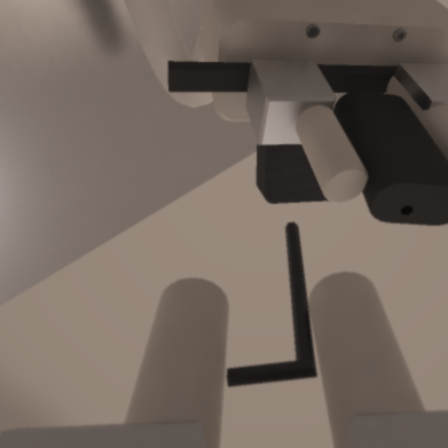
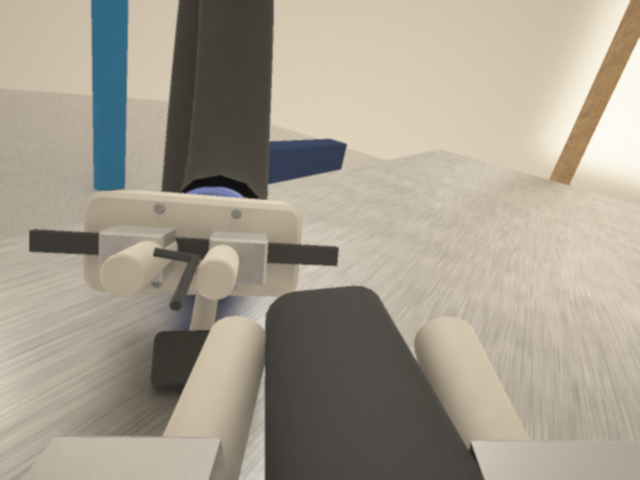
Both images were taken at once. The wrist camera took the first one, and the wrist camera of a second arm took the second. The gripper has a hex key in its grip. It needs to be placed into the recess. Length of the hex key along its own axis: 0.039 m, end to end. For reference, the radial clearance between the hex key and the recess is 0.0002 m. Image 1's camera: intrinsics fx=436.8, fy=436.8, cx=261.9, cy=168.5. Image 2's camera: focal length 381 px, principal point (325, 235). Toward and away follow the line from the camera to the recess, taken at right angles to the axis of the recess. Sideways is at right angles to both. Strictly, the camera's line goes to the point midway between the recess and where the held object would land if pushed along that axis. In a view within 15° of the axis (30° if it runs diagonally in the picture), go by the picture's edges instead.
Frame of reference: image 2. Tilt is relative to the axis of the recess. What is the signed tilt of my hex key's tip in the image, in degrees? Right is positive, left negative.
2.1°

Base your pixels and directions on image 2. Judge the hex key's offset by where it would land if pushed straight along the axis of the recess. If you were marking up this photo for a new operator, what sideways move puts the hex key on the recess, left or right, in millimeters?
Right, 32.0 mm

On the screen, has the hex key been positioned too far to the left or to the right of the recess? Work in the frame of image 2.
It has been positioned too far to the left.

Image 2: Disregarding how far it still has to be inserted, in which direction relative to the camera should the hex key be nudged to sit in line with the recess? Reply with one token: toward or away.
toward

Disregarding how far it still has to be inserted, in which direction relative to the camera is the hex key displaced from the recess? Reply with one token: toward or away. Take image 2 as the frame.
away

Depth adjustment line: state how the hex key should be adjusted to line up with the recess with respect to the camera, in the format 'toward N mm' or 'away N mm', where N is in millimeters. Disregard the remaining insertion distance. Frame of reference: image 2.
toward 8.1 mm

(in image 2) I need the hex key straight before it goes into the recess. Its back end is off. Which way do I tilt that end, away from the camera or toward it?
Toward the camera.
